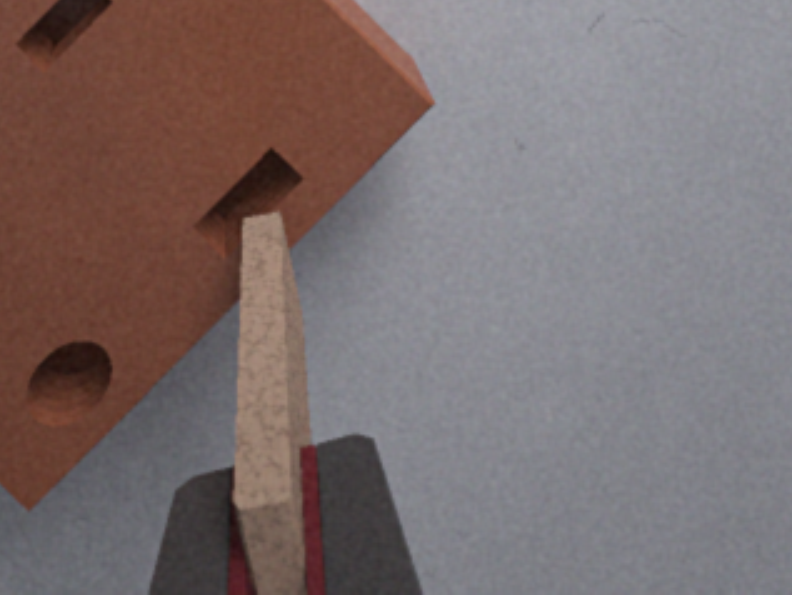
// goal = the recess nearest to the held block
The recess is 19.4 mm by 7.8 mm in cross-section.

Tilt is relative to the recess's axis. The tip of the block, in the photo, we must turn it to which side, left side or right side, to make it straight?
left
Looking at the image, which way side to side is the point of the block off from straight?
Right
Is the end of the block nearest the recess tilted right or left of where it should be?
right
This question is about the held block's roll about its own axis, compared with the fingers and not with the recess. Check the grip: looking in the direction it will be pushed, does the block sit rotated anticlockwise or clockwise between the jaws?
It sits rotated clockwise between the jaws.
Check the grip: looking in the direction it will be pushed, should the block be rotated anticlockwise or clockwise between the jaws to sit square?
It should be rotated anticlockwise between the jaws.
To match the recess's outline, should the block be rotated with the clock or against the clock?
with
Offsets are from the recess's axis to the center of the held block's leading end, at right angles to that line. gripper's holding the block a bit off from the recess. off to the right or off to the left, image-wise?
to the right
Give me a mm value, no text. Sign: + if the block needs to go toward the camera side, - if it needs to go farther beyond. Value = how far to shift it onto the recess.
10.7
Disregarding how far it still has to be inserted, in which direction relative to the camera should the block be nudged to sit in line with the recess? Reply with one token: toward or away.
toward
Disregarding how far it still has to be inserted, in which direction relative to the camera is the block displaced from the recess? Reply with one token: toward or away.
away
